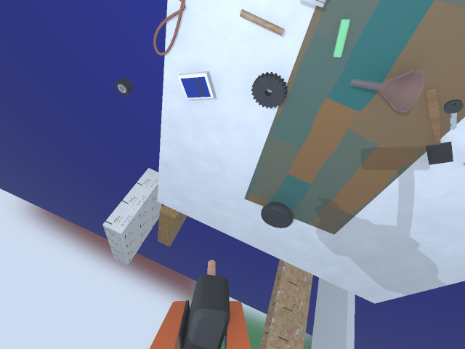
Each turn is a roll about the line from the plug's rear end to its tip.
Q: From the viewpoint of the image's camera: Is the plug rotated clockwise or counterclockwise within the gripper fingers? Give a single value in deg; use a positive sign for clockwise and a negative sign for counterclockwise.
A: 14

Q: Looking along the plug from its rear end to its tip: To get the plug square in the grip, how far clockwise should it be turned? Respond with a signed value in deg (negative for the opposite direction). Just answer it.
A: -14
